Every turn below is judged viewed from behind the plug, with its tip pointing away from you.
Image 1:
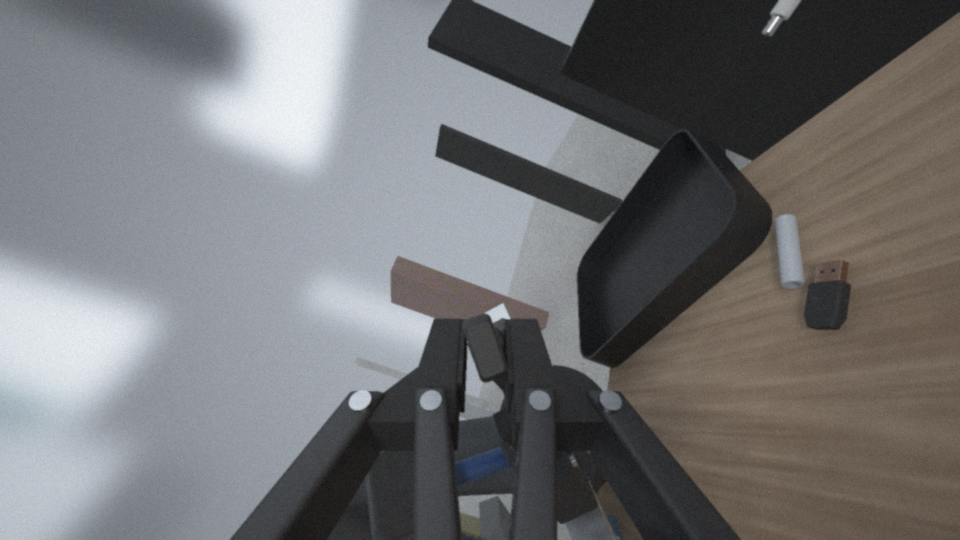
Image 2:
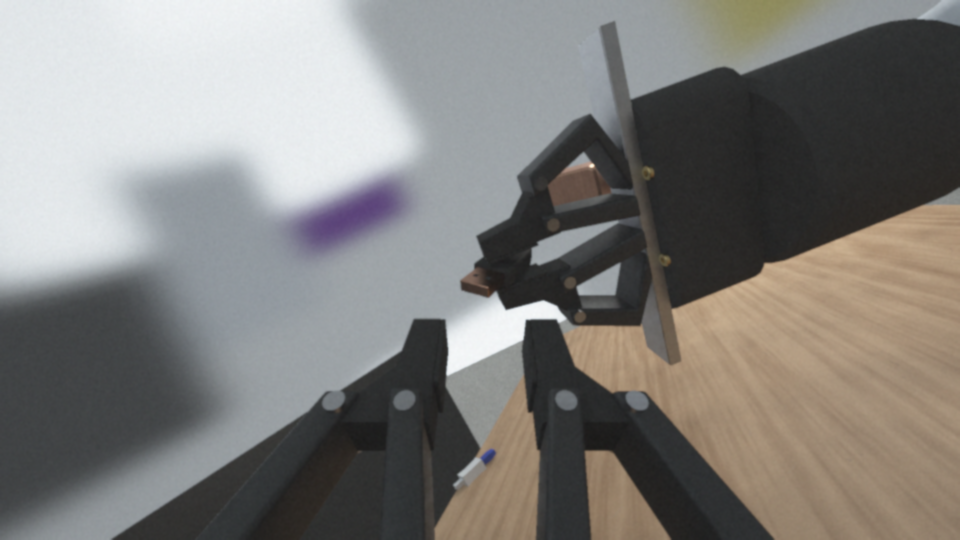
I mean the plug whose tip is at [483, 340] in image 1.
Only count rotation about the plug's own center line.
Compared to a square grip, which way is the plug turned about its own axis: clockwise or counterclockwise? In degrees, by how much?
counterclockwise, 19 degrees
